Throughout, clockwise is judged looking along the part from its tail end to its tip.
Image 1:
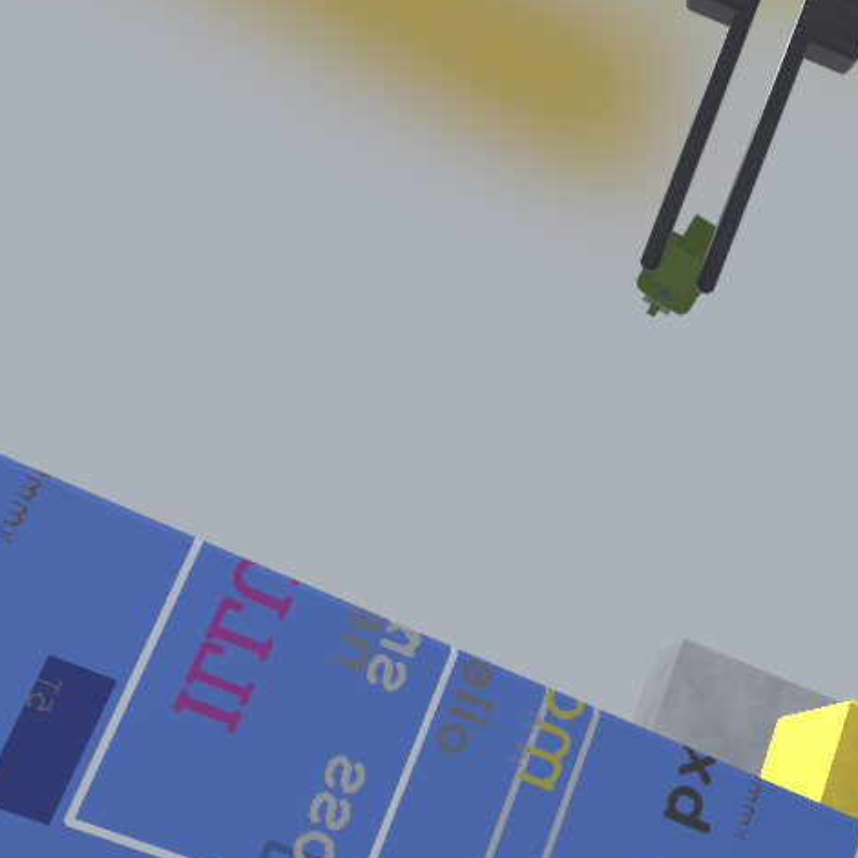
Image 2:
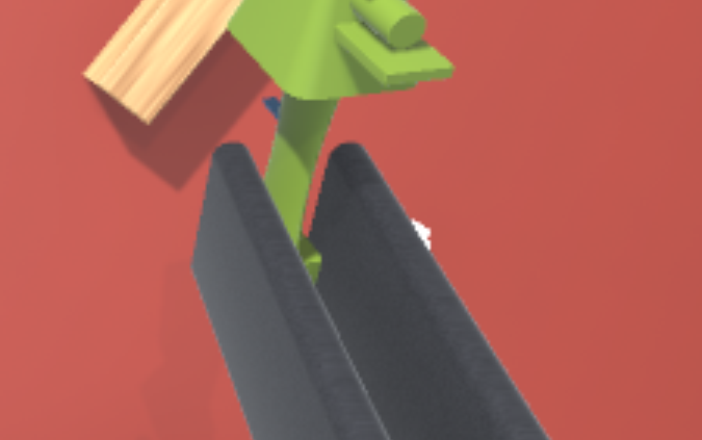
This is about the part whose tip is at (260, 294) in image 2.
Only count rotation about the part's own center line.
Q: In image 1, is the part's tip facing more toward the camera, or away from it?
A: Toward
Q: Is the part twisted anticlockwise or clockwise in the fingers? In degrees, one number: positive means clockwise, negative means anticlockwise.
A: -11
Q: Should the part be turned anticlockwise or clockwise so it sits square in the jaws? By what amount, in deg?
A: 11 degrees clockwise
